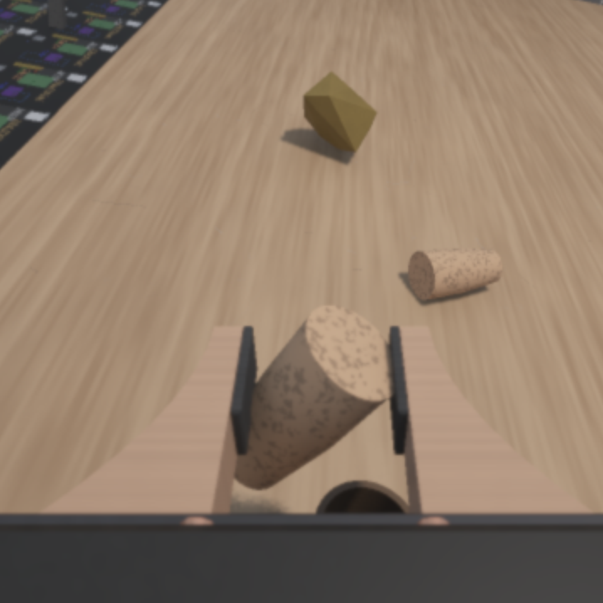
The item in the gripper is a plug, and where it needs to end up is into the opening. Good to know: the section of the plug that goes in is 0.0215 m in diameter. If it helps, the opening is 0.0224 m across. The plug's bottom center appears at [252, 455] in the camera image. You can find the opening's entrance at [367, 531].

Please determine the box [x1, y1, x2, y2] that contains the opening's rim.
[321, 487, 414, 581]
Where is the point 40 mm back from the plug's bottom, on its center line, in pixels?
[351, 353]
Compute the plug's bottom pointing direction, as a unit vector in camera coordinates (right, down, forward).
[-0.56, 0.70, 0.45]
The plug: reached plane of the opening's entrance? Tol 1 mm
no
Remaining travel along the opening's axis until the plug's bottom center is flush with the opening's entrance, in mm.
11.5 mm
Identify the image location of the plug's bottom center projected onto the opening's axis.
[379, 503]
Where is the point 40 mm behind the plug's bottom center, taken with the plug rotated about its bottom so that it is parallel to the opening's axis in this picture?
[277, 332]
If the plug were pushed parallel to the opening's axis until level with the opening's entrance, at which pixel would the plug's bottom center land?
[246, 484]
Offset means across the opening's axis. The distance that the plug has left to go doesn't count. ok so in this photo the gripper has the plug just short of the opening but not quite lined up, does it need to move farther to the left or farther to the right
farther to the right
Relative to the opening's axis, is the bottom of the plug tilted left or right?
left
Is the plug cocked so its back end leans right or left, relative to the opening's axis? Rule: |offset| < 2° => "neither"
right
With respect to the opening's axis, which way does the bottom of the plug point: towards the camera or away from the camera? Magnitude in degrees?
towards, 6°
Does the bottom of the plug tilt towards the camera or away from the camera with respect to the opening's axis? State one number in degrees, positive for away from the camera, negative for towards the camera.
-6
